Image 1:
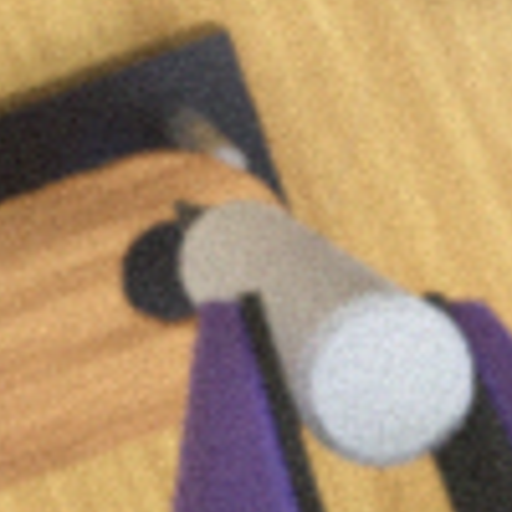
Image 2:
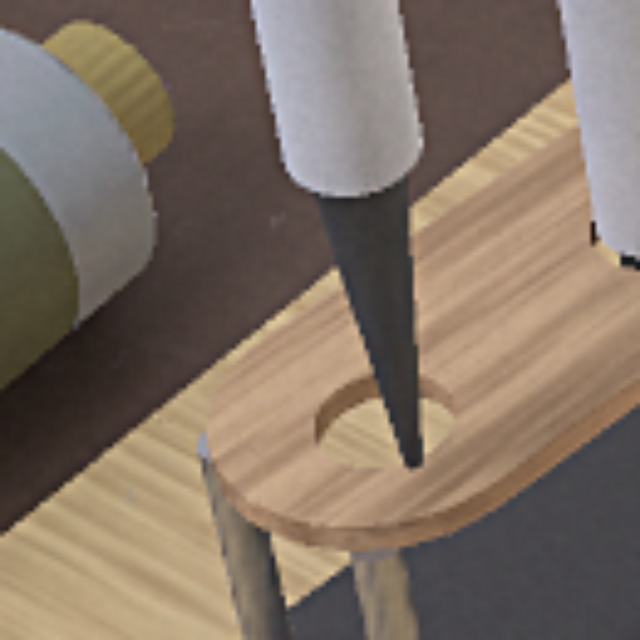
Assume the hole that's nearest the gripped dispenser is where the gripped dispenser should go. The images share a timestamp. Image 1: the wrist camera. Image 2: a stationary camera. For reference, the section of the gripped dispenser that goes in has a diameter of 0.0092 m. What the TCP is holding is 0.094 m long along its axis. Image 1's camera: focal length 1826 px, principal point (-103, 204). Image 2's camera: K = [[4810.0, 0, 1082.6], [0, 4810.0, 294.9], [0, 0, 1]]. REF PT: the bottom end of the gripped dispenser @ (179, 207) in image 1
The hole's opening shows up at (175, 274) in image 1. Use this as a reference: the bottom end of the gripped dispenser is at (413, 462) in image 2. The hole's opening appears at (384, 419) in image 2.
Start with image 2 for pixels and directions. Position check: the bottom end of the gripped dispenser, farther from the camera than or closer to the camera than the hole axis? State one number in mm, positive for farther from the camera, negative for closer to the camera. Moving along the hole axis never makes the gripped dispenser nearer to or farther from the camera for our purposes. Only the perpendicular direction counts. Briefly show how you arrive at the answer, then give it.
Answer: Image 2: tip at (413, 462), hole at (384, 419)
Image 1: tip at (179, 207), hole at (175, 274)
Let g be the gap along the axis, d the offset away from image 2's camera, and s the offset to the right in image 2
s ≈ 1.9 mm
In image 2 it looks -4.5 mm out along the axis: 0.75 g + 0.66 d = -4.5
In image 1 it looks 4.6 mm across the axis (right is positive): -0.7 d - 0.71 s = 4.6
Solving: g = 1.5 mm, d = -8.5 mm
Answer: -8.5
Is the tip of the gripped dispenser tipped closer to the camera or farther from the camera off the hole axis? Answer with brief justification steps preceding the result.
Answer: Tip at (413, 462)
50 mm back along its center line: (338, 71)
If it were straight, that would be at (330, 49)
The difference has a component of 22.7 px closer to the camera
At about 6.9 px/mm, that's 22.7 / 6.9 = 3.3 mm
Its tail end leans asin(3.3 / 50) = 4° that way, so its tip points farther from the camera
Answer: farther
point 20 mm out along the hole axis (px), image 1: (200, 316)
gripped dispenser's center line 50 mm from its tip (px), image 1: (262, 277)
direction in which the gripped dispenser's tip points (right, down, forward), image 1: [0.00, -0.13, 0.99]
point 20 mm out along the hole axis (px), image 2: (352, 263)
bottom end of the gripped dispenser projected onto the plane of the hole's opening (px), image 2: (416, 473)
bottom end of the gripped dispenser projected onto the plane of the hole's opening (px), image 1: (178, 204)
